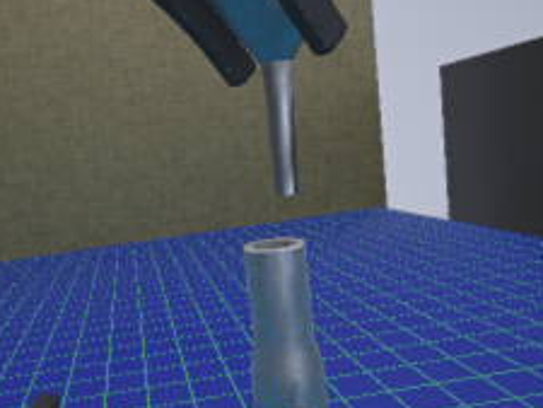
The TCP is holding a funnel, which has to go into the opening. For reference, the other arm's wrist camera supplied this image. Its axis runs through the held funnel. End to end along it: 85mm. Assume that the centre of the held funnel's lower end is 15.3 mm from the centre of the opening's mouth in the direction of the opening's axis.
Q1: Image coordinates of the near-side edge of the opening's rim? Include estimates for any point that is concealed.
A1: [273, 248]

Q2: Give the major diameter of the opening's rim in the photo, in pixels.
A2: 43

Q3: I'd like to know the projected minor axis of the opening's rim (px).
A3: 8

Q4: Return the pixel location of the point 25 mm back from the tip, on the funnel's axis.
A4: [280, 114]

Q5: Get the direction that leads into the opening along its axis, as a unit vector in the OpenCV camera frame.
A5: [0.13, 0.98, 0.13]

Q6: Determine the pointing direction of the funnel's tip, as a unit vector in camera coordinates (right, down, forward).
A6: [0.11, 0.99, 0.12]

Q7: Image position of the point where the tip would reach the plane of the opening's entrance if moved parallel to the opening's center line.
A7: [291, 241]

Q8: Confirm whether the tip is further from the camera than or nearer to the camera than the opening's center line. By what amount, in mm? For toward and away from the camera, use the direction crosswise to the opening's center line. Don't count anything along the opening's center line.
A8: Unclear from this view: probably between 8.0 mm nearer and 9.0 mm further. I'd look again from closer, or from another side.

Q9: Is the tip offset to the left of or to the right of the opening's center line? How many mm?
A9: 5.7 mm right

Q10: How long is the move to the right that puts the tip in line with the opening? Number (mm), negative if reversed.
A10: -5.7

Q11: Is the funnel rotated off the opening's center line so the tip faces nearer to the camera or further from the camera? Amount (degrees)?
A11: 1° nearer
